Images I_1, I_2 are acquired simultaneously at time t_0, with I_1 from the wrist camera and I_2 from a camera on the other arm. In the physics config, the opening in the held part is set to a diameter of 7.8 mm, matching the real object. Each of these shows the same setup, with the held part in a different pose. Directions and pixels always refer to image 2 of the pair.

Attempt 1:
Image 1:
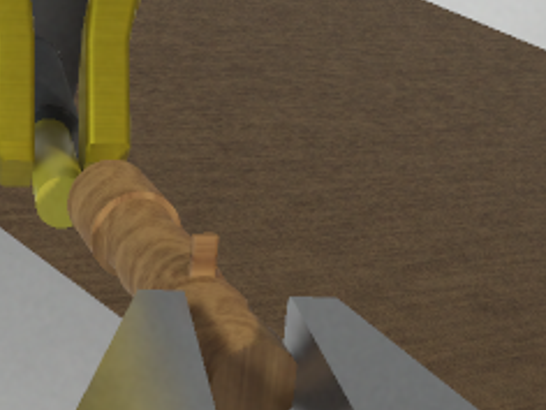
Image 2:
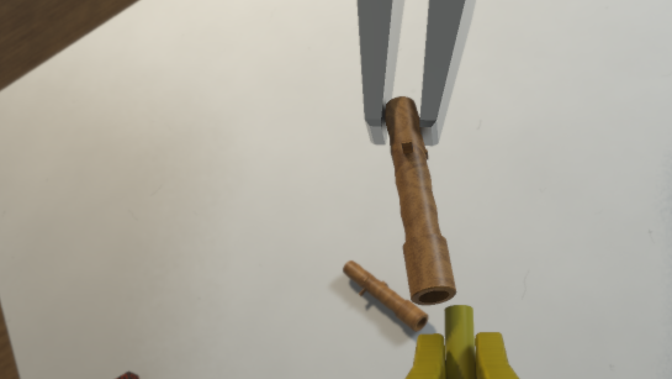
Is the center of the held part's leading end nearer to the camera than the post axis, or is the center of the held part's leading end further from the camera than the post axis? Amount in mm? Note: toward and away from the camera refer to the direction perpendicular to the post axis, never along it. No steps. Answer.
Nearer, 1.2 mm
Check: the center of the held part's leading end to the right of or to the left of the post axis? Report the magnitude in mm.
Left, 6.0 mm
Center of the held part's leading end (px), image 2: (433, 296)
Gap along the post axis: 3.0 mm

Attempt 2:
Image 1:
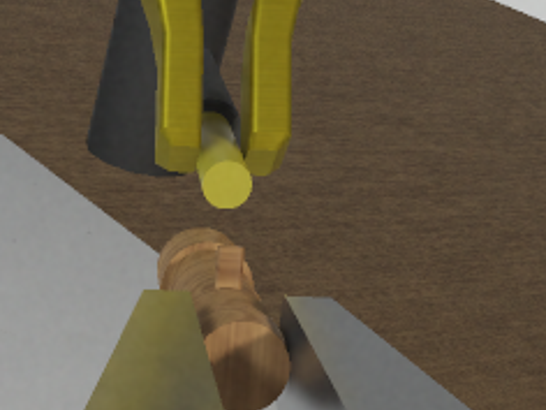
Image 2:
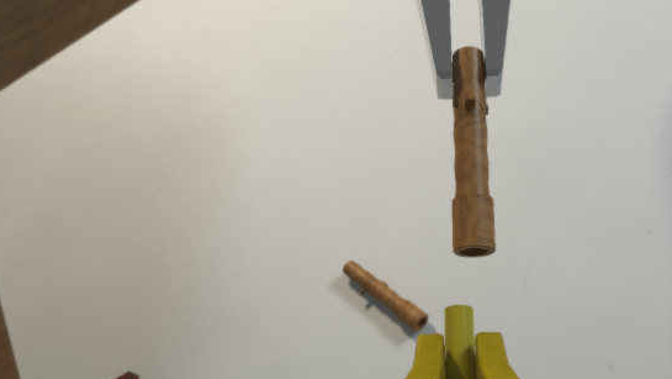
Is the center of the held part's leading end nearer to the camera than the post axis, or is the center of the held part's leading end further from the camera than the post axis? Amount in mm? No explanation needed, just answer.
Further, 7.3 mm
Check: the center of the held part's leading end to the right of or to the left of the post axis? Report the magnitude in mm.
Right, 4.6 mm
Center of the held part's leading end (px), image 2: (474, 252)
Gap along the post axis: 18.6 mm

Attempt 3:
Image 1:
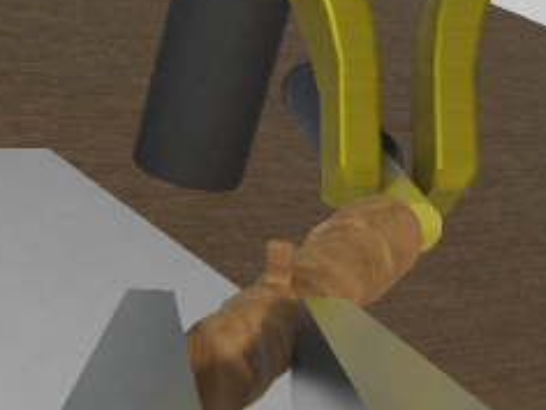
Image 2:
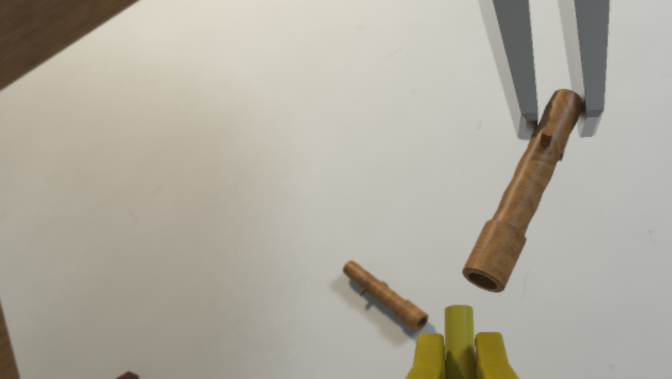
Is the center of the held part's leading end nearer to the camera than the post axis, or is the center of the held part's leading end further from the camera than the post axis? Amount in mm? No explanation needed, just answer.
Nearer, 0.5 mm
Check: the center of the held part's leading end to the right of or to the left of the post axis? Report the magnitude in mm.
Right, 6.2 mm
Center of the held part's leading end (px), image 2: (482, 281)
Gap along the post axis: 7.0 mm
